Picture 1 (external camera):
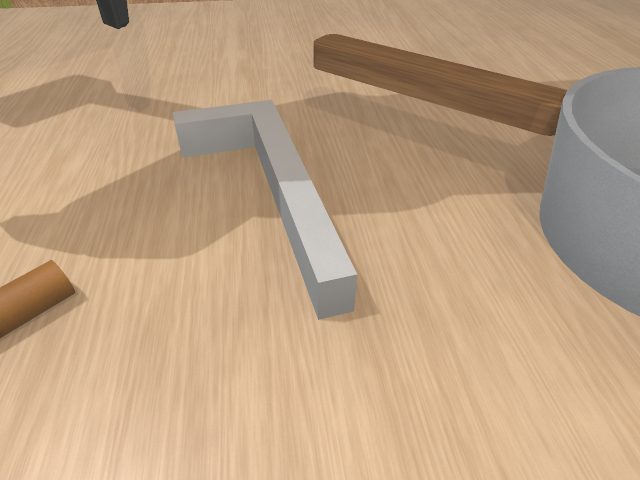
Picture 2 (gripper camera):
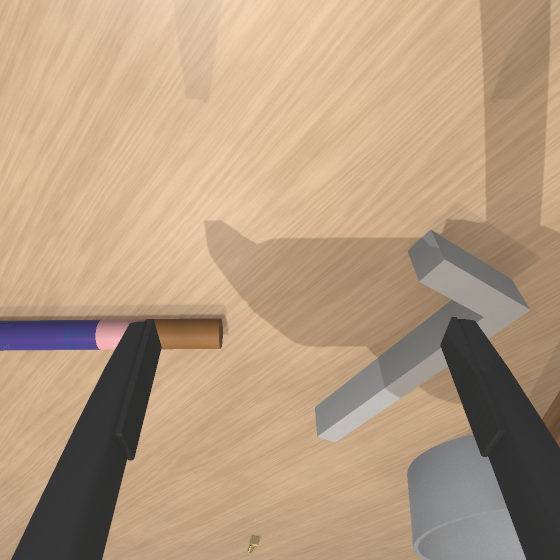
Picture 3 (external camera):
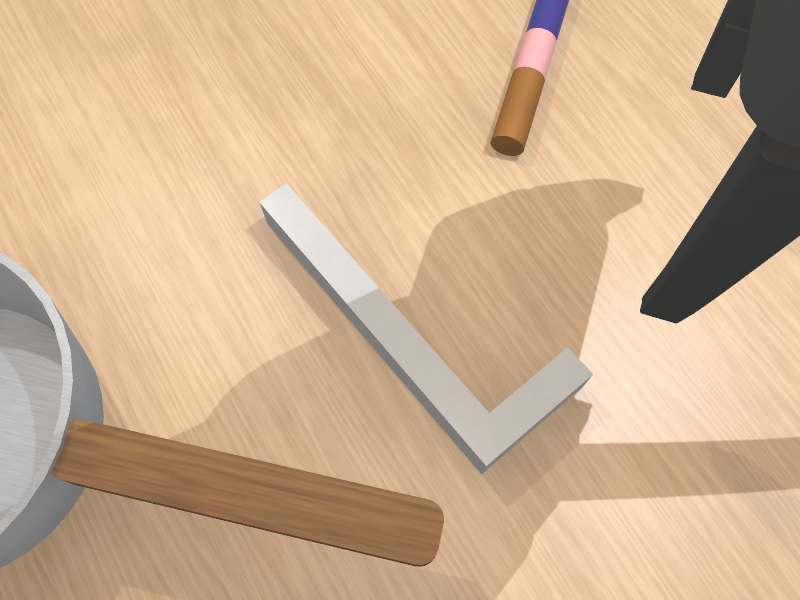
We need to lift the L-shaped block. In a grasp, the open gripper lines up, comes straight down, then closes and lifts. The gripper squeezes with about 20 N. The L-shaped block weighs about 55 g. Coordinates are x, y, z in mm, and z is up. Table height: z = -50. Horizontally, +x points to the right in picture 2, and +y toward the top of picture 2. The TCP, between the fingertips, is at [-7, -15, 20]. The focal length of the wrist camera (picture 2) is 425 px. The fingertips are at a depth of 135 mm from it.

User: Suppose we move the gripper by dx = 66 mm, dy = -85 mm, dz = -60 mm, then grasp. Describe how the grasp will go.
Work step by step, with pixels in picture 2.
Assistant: Open fingertips: [328, 350] and [490, 349]
Their height above the table: 10 mm
Way in: clear.
The fingers overlap it by 12 mm from their tips.
Width at the pads: 24 mm
Once gripped, the pads press on it head-on.
Weight: about 55 g
Center of mass: [412, 350], 7 mm horizontally from the middle of where it's gripped
The pads can hold that.
Answer: It's held firmly, and lifts cleanly.

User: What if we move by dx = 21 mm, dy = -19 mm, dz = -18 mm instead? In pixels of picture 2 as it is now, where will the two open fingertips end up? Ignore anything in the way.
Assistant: [232, 328] and [472, 326]

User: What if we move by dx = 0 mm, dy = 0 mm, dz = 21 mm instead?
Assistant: [143, 389] and [466, 386]
